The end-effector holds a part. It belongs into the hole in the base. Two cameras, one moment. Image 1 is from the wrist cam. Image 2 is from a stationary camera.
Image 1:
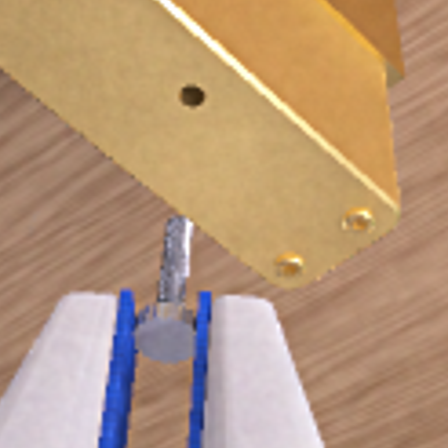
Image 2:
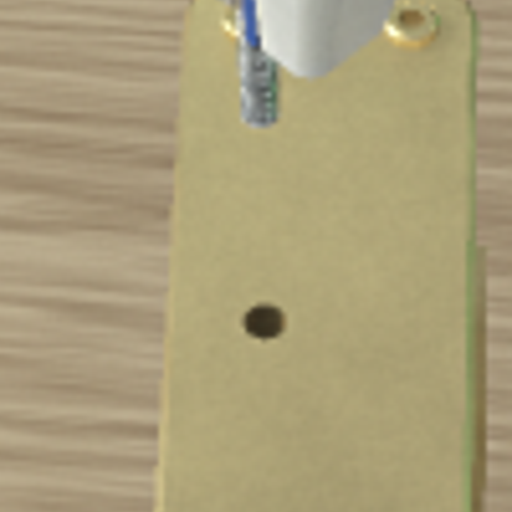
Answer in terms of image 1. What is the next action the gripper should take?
It's lined up and straight, so slide it straight in.
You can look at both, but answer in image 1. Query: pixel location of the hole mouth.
x=192, y=96
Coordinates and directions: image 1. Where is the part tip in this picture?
x=179, y=224
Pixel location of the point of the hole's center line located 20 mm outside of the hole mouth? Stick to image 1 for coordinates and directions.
x=178, y=195
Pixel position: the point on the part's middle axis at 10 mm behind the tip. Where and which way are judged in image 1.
x=172, y=286
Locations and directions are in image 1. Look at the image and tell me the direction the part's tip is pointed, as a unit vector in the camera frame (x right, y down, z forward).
[-0.06, -0.55, 0.83]
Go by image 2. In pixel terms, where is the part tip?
x=260, y=115
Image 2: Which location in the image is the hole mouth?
x=264, y=322
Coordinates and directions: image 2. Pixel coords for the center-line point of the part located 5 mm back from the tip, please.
x=258, y=72
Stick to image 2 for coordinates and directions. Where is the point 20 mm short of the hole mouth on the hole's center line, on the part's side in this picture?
x=261, y=159
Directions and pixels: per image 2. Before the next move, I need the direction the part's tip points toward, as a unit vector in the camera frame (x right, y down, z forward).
[0.04, 0.69, 0.72]
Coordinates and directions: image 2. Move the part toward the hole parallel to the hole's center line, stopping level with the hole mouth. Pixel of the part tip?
x=264, y=316
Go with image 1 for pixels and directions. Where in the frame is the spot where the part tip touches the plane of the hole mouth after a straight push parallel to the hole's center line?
x=195, y=98
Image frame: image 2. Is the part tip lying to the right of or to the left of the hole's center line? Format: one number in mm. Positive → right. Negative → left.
0.0
